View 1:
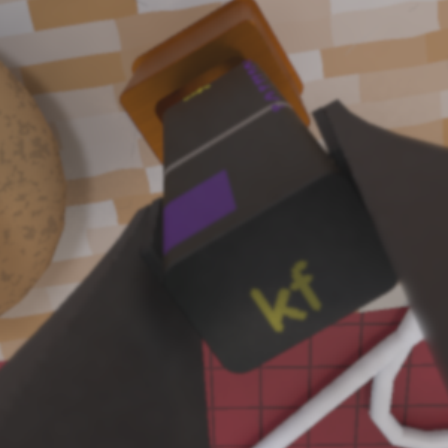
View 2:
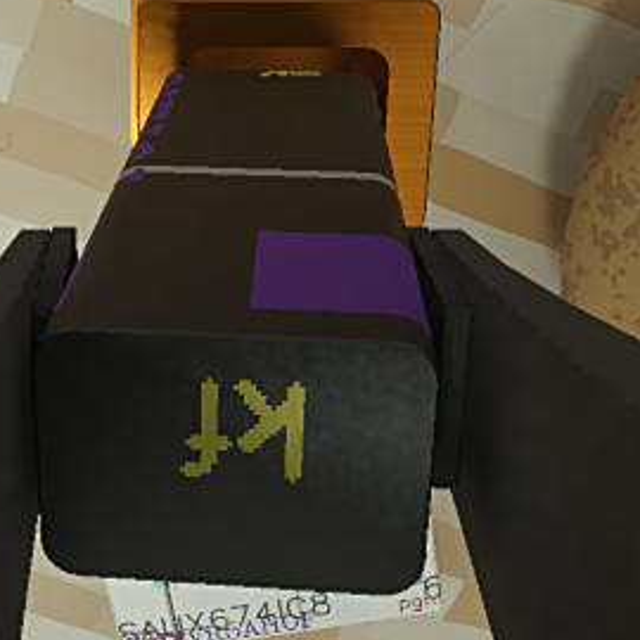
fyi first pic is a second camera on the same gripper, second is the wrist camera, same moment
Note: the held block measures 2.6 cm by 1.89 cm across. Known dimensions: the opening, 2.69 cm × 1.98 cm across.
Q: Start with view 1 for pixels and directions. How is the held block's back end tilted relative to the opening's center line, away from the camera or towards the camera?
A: Towards
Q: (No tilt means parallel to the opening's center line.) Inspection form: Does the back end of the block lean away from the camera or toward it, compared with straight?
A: The back end leans 2° toward the camera.
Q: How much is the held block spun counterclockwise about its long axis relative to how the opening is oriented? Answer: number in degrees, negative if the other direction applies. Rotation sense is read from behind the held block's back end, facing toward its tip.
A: 0
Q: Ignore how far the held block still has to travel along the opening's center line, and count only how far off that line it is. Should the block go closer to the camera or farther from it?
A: Farther
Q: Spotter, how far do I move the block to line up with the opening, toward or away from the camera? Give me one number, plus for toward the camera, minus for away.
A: -1.6 mm
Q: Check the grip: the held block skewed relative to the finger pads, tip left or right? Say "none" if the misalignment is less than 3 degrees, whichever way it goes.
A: Left
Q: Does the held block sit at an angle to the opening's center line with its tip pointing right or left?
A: Left
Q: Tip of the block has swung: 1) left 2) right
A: 1
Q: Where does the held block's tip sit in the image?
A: (226, 118)
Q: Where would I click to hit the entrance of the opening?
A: (215, 111)
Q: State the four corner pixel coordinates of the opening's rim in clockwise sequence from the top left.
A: (149, 105), (241, 51), (280, 117), (191, 168)
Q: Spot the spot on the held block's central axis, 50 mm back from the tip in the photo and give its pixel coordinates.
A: (256, 200)
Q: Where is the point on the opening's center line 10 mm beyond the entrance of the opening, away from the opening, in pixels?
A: (214, 123)
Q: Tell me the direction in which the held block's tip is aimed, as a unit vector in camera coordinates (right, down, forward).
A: [-0.09, -0.29, 0.95]
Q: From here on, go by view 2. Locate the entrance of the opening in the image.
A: (285, 121)
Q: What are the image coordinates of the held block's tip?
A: (266, 144)
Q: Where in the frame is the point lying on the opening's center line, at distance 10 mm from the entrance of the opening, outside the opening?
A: (292, 144)
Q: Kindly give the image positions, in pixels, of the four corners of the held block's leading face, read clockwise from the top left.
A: (162, 67), (376, 72), (368, 220), (162, 212)
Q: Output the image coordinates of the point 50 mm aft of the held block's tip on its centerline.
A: (248, 310)
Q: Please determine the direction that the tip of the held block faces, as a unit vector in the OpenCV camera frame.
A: [0.10, -0.32, 0.94]
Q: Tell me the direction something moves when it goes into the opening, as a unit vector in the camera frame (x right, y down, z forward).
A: [0.00, -0.35, 0.94]
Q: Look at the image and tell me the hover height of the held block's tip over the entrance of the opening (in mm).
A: 10.8 mm
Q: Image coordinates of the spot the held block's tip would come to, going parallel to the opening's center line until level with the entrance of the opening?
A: (260, 119)
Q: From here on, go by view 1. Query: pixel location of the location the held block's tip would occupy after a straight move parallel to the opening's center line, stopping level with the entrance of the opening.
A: (226, 105)
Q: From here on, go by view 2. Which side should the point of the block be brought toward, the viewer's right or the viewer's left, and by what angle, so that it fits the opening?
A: The viewer's left, 5°
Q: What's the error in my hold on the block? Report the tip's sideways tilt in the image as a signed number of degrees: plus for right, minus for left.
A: 5°
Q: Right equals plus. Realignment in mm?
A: 3.1 mm
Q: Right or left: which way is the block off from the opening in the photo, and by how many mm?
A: Left, 3.1 mm
